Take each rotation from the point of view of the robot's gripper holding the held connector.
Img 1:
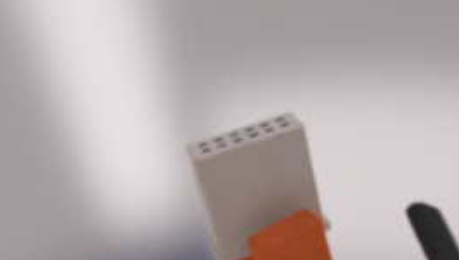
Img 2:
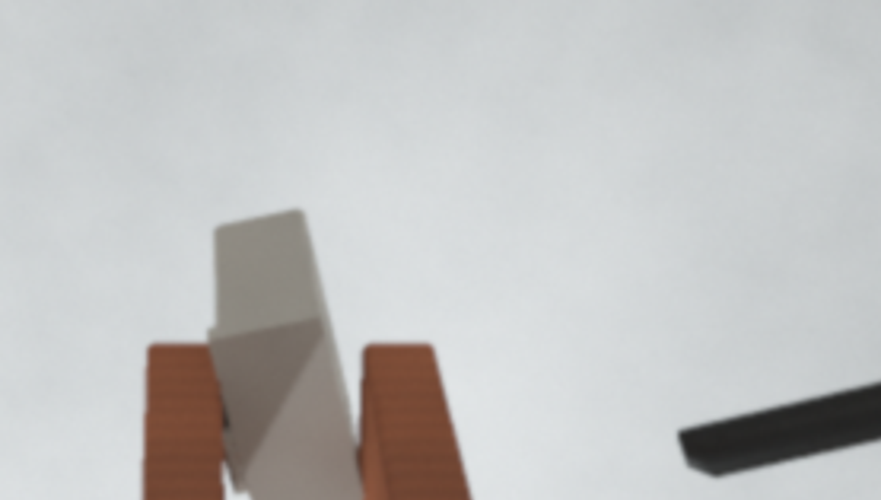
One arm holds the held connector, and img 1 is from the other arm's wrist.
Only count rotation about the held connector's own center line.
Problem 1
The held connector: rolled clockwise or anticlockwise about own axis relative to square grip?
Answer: anticlockwise
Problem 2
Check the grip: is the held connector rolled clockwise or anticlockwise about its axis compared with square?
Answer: anticlockwise
